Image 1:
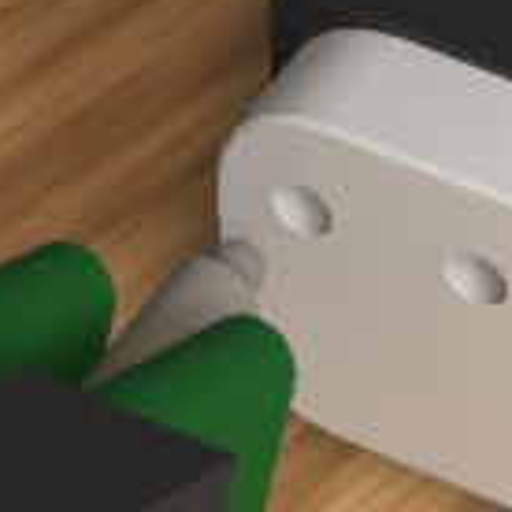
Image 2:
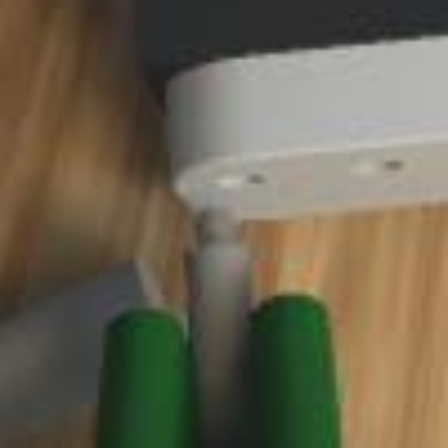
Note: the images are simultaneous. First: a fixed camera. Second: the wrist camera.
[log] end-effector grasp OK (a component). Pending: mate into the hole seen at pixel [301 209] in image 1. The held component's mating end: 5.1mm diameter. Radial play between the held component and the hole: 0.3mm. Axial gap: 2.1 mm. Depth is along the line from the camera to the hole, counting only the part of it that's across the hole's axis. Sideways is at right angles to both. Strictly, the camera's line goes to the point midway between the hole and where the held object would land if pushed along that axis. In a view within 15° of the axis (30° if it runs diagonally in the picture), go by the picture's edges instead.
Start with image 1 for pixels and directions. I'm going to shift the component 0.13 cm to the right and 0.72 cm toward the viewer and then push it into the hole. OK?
Yes. It's already straight, so go ahead.
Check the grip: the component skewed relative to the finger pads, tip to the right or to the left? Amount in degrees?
0 degrees
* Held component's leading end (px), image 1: [246, 255]
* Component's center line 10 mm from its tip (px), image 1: [185, 330]
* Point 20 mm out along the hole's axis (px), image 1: [178, 365]
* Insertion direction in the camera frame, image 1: [0.45, -0.57, 0.69]
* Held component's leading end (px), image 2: [213, 210]
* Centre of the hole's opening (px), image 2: [241, 181]
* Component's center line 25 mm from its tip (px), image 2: [227, 417]
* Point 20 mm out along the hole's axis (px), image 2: [253, 349]
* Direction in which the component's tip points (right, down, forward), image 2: [-0.10, -0.93, 0.34]
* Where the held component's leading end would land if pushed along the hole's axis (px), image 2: [212, 194]
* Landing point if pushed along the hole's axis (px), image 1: [259, 239]
